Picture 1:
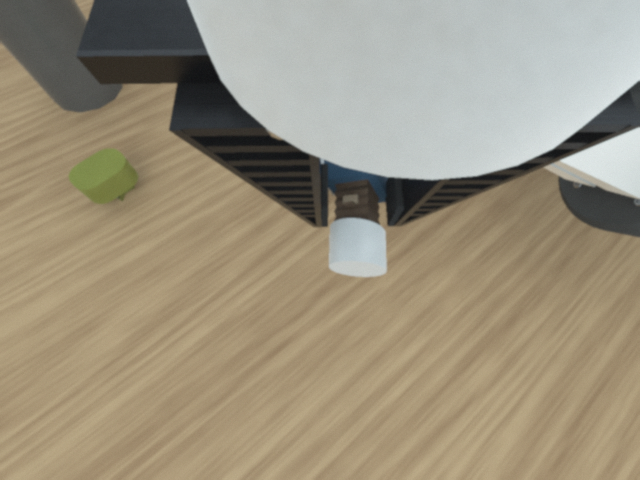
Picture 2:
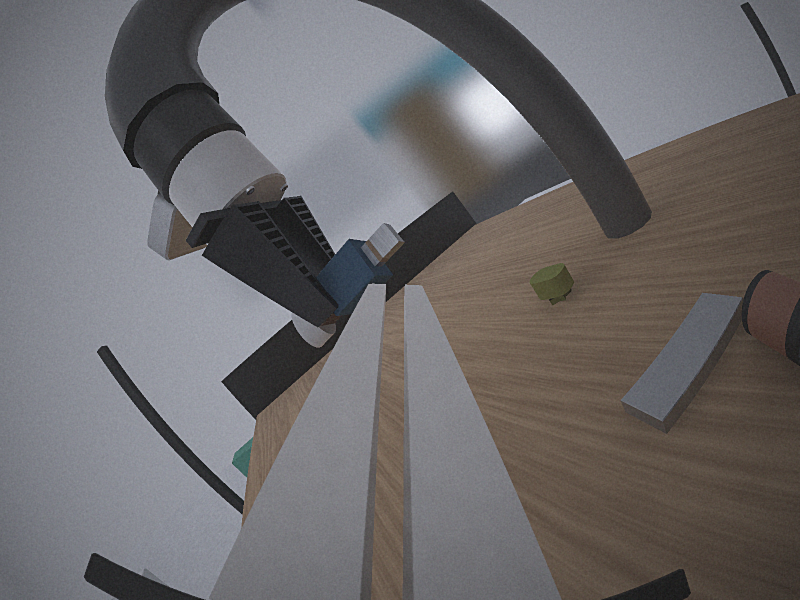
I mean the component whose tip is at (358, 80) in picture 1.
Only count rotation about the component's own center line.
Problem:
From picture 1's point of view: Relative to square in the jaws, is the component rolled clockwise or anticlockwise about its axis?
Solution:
Anticlockwise
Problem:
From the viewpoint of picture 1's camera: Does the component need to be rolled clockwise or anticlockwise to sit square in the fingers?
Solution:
Clockwise
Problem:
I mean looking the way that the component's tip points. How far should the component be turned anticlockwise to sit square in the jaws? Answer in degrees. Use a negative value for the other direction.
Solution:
-21.9
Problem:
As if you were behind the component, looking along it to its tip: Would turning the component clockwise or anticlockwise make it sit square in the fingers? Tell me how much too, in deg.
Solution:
21.9° clockwise
